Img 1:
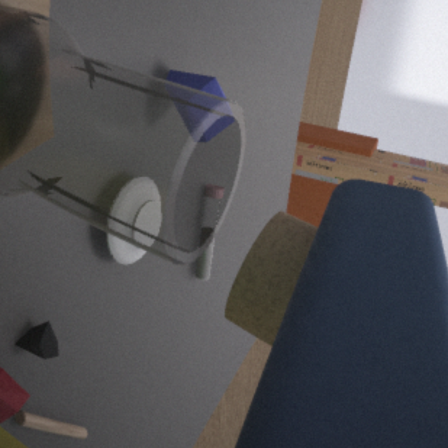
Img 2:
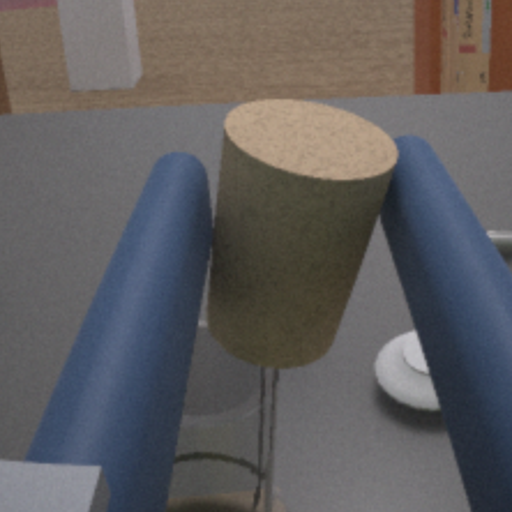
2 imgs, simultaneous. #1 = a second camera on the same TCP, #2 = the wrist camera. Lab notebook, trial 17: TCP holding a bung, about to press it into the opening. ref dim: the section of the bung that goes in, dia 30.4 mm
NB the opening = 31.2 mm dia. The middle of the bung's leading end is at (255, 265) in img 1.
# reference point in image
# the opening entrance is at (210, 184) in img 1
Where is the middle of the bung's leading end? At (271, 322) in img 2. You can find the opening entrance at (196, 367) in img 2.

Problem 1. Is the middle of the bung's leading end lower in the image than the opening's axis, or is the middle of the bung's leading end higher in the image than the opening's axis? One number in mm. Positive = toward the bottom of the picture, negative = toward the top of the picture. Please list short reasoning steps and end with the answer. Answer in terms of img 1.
Leading end at (255, 265), opening at (210, 184)
Gap along the axis ≈ 13.3 mm
Pushed straight in, it lands at (204, 245)
Its miss has a component of 59.2 px toward the bottom of the picture
Scale that way ≈ 4.41 px/mm
Offset = 59.2 / 4.41 = 13.4 mm
=> +13.4
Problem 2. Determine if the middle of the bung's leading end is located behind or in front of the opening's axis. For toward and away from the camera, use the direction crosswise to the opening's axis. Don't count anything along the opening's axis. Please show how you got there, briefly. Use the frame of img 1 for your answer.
Img 1: leading end at (255, 265), opening at (210, 184)
Img 2: leading end at (271, 322), opening at (196, 367)
Let g be the gap along the axis, d the offset away from img 1's camera, and s the offset downward in img 1
s ≈ 13.4 mm
In img 1 it looks 15.4 mm out along the axis: 0.93 g + 0.36 d - 0.03 s = 15.4
In img 2 it looks 16.4 mm across the axis (right is positive): 0.62 d + 0.78 s = 16.4
Solving: g = 13.3 mm, d = 9.6 mm
=> behind
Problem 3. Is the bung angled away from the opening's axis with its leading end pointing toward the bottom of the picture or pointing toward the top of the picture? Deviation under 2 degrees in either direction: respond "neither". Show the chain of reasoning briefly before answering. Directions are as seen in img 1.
Leading end at (255, 265)
10 mm back along its center line: (294, 286)
If it were straight, that would be at (296, 280)
The difference has a component of 6.3 px toward the bottom of the picture
At about 4.33 px/mm, that's 6.3 / 4.33 = 1.5 mm
Its tail end leans asin(1.5 / 10) = 9° that way, so its leading end points toward the top of the picture
=> up
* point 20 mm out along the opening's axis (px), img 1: (296, 215)
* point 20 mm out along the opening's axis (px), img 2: (194, 297)
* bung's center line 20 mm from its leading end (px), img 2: (287, 248)
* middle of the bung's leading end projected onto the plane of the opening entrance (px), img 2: (269, 367)
